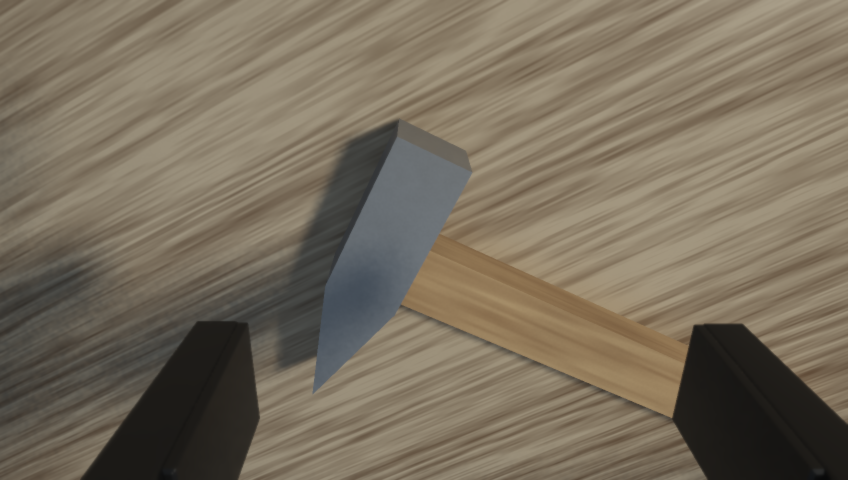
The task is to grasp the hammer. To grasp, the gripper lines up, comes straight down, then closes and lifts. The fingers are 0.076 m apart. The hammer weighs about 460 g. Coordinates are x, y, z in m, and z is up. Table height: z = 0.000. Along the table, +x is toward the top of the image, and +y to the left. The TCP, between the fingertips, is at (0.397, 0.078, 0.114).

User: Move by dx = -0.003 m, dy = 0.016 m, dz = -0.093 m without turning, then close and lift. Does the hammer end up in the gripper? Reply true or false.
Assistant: true

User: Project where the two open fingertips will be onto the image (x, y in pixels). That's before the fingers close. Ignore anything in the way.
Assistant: (280, 205) and (513, 207)

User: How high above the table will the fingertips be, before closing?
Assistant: 0.020 m

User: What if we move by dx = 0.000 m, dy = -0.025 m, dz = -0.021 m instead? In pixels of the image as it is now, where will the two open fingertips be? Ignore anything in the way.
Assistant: (399, 309) and (757, 311)

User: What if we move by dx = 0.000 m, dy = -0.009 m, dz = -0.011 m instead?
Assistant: (316, 337) and (705, 339)

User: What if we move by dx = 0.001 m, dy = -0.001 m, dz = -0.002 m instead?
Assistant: (261, 360) and (684, 361)

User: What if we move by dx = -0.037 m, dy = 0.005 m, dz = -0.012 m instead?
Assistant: (265, 476) and (607, 476)

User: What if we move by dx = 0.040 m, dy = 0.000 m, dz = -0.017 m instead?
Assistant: (252, 127) and (682, 131)

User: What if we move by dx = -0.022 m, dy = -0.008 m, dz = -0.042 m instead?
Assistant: (335, 341) and (628, 342)

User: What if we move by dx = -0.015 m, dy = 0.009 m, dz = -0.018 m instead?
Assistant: (241, 379) and (594, 380)

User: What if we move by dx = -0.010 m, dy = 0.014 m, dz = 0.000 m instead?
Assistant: (186, 415) and (599, 415)
